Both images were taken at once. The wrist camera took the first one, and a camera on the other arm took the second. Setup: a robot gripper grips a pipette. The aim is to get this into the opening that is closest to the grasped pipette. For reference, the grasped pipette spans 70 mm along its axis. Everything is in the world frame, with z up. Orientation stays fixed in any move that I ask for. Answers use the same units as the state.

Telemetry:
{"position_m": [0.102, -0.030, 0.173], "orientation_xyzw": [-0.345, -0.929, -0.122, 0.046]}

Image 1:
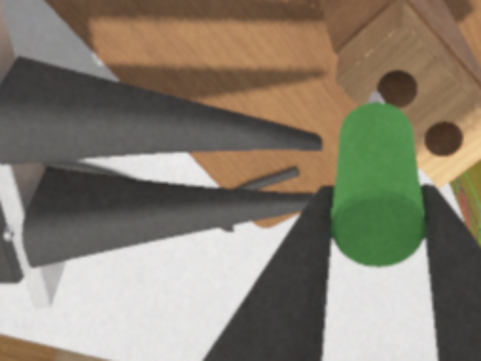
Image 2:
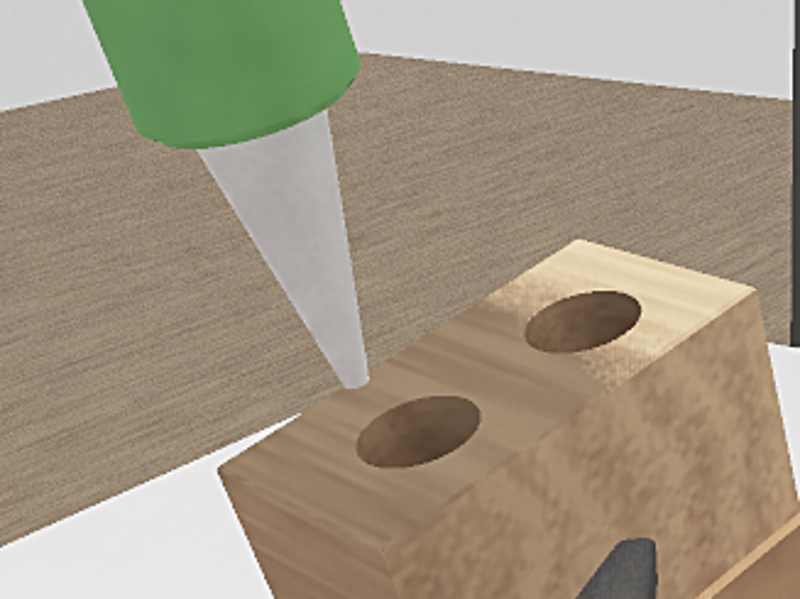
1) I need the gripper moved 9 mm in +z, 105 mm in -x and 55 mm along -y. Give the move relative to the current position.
[-0.105, -0.055, 0.009]
